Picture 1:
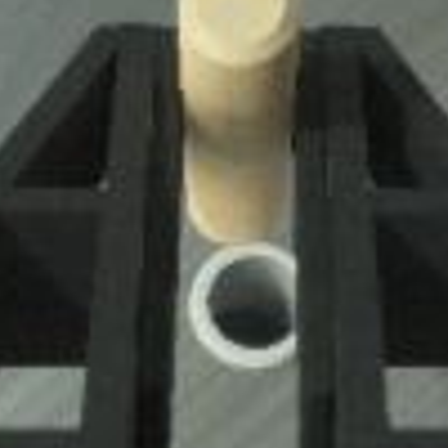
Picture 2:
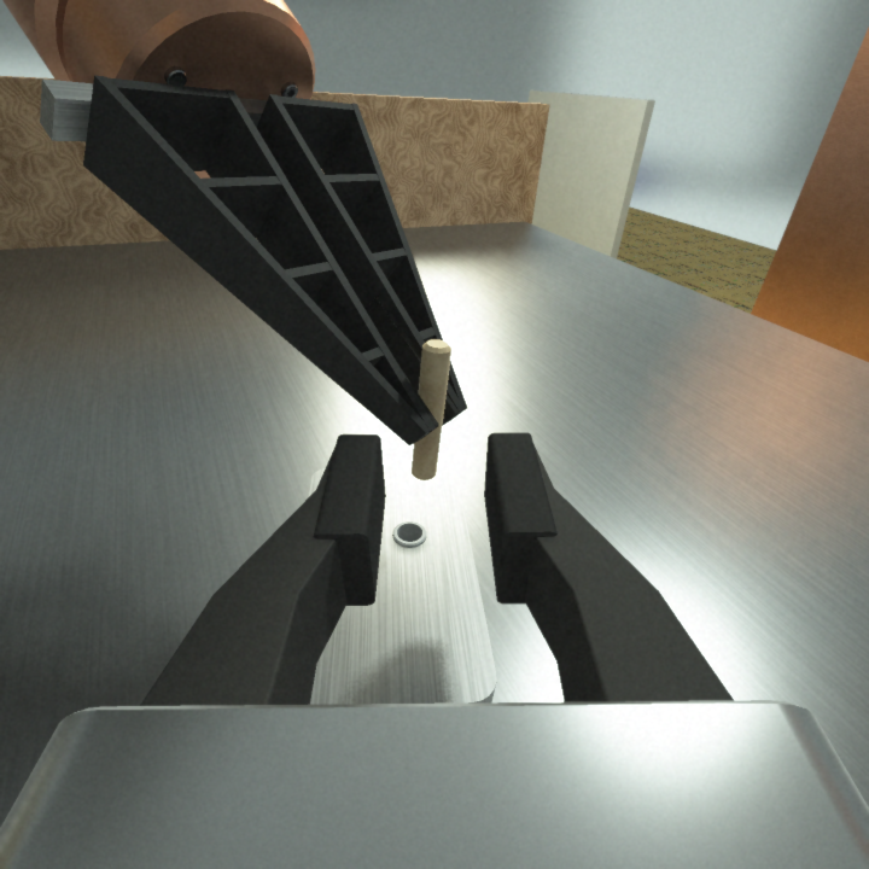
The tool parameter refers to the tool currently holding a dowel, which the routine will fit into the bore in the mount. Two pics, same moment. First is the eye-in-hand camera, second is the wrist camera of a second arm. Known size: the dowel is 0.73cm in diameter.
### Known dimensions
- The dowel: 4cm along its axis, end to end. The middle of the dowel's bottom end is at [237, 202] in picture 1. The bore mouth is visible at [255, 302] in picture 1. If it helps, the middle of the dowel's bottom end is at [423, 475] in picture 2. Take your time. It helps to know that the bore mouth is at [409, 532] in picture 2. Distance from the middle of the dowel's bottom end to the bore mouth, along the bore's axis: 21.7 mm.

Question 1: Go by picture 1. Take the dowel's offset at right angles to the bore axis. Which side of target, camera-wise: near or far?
Far.
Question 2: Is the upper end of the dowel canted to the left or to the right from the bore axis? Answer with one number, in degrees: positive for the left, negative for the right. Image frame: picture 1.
3
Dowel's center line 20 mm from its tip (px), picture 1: [238, 113]
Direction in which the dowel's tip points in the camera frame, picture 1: [-0.08, 0.37, 0.93]
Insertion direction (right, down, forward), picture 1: [-0.14, 0.36, 0.92]
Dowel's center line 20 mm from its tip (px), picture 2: [429, 414]
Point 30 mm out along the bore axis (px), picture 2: [413, 453]
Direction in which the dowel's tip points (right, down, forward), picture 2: [-0.10, 0.85, 0.52]
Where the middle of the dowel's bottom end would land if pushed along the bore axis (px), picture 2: [420, 530]
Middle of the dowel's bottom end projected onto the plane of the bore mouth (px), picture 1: [221, 279]
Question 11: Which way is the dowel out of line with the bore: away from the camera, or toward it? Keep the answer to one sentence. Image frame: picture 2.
It is out of line away from the camera.
